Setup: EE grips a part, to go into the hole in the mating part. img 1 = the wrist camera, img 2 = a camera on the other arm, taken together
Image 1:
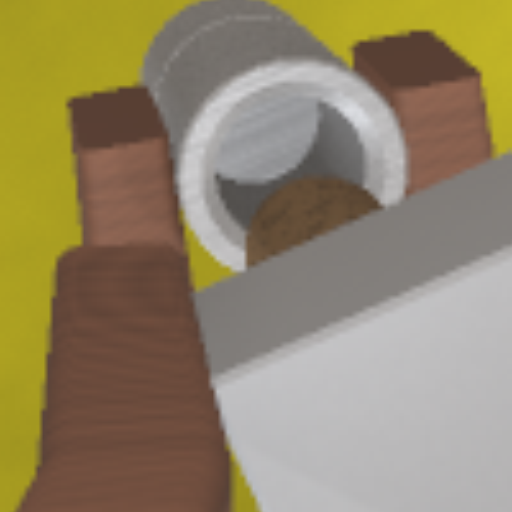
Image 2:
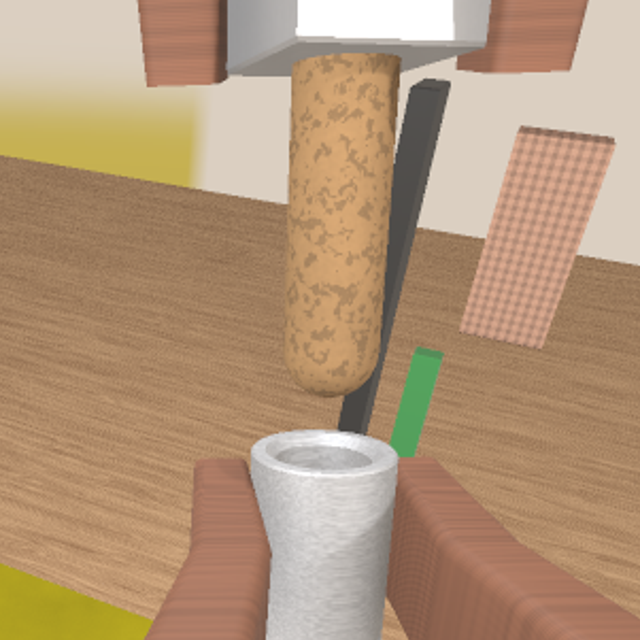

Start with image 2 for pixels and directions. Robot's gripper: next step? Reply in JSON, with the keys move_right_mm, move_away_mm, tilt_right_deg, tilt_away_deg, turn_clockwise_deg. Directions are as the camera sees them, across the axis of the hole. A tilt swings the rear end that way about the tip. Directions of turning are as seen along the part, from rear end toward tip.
{"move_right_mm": -0.2, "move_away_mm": 3.5, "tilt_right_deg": 0, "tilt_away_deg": -1, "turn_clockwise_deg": 0}
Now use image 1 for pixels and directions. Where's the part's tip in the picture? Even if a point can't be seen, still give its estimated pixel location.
x=308, y=233
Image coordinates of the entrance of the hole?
x=293, y=173
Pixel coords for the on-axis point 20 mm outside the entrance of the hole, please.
x=329, y=223
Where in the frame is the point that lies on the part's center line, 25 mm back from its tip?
x=359, y=309
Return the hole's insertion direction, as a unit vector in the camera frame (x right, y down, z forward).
[-0.03, -0.28, 0.96]
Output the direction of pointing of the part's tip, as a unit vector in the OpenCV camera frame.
[-0.03, -0.27, 0.96]
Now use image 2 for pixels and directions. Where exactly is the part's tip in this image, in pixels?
x=328, y=395
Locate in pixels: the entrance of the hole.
x=323, y=450
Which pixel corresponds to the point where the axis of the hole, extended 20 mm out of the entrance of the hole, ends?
x=331, y=318
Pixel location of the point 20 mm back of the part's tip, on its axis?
x=335, y=252
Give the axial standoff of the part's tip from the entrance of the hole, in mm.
10
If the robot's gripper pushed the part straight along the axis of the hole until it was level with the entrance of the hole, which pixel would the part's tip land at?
x=324, y=457
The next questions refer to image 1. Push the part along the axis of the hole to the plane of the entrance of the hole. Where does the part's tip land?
x=292, y=209
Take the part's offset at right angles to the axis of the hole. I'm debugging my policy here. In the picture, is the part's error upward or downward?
Downward
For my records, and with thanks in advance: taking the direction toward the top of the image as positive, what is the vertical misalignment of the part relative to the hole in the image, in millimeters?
-4 mm
